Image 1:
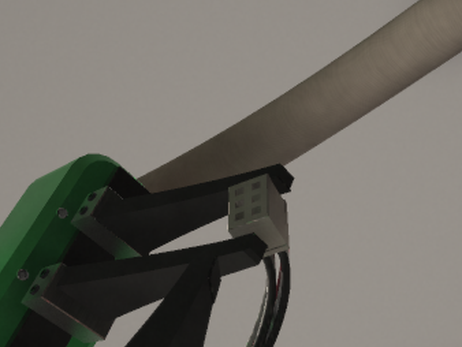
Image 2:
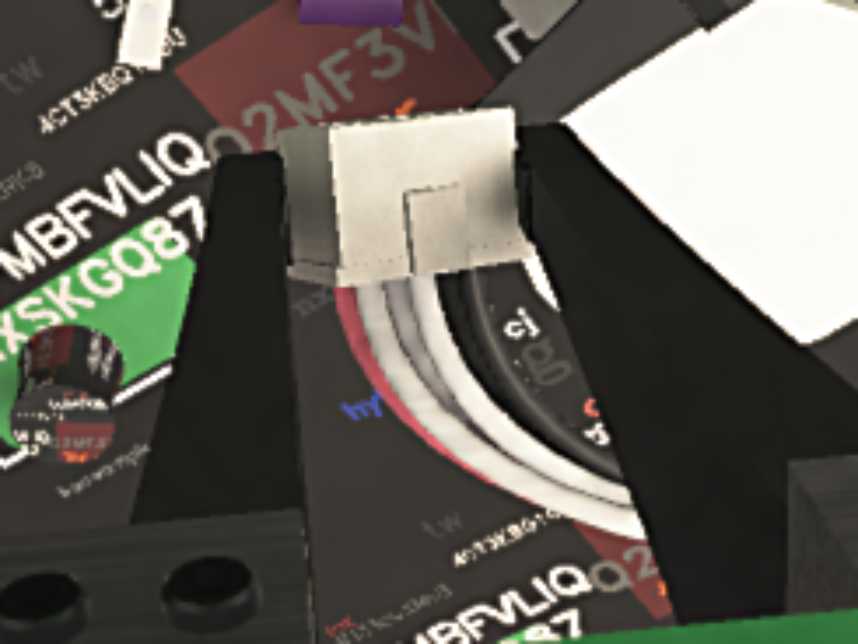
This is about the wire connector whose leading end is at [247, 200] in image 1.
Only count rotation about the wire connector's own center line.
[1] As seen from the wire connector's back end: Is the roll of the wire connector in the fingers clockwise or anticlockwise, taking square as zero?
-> clockwise
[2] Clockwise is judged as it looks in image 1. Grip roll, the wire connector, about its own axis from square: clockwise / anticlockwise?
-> anticlockwise
